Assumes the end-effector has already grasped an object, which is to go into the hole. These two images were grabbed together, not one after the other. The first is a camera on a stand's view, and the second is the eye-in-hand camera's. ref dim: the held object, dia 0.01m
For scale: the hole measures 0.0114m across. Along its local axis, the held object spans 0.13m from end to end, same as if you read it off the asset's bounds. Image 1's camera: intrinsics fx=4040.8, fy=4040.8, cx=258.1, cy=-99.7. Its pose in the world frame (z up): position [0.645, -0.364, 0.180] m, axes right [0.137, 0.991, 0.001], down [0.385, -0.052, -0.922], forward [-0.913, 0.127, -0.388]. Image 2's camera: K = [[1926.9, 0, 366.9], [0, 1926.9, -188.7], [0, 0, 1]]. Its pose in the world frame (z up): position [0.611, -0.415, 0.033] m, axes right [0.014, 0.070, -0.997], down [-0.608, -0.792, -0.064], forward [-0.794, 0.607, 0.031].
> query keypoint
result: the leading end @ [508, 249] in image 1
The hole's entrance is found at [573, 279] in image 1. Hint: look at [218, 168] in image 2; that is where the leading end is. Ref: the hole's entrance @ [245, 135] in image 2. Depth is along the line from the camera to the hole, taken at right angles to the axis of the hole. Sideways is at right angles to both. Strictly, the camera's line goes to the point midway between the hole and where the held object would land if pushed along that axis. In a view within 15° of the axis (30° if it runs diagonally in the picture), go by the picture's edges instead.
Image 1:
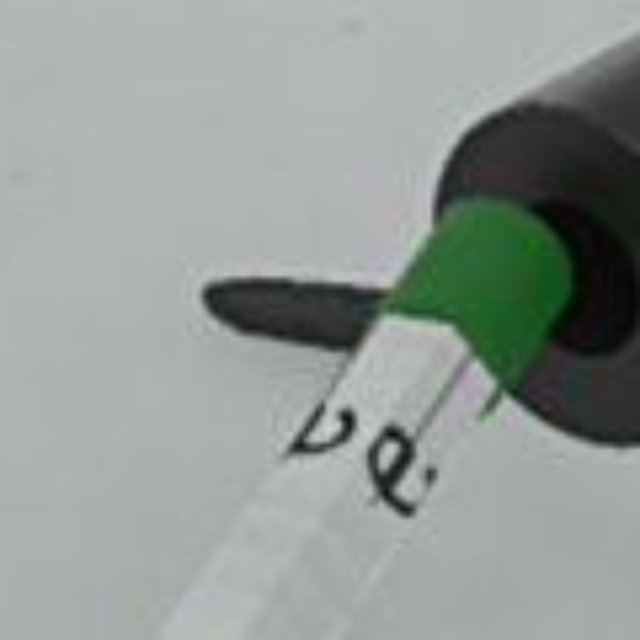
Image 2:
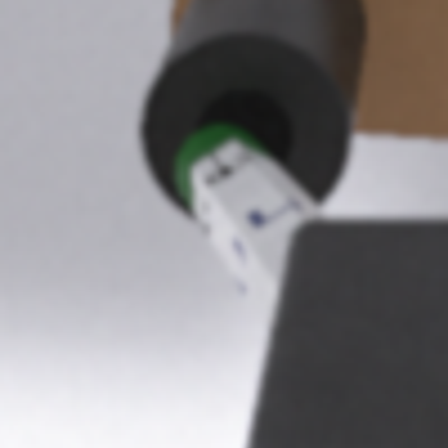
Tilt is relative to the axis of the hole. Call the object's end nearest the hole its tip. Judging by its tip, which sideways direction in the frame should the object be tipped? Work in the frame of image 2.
Right

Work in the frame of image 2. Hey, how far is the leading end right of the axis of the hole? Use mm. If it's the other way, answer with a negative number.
-1.8

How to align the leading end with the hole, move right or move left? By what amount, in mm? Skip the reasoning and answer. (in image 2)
1.8 mm right

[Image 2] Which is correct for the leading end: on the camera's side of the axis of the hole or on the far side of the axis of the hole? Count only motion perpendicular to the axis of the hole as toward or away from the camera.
far side

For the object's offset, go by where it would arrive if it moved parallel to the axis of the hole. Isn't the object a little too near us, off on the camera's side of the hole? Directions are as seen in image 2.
No

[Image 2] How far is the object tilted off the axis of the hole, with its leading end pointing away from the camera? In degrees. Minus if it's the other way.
16

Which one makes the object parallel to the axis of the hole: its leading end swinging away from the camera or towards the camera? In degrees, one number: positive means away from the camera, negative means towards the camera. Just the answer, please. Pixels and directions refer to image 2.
-16
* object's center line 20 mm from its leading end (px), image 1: [379, 442]
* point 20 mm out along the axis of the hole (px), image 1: [385, 393]
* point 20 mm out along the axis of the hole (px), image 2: [225, 201]
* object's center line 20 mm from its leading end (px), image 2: [242, 199]
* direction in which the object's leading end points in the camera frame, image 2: [-0.20, 0.02, 0.98]
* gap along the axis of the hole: 3.3 mm
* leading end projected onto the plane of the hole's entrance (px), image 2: [222, 157]
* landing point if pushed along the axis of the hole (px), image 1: [538, 231]
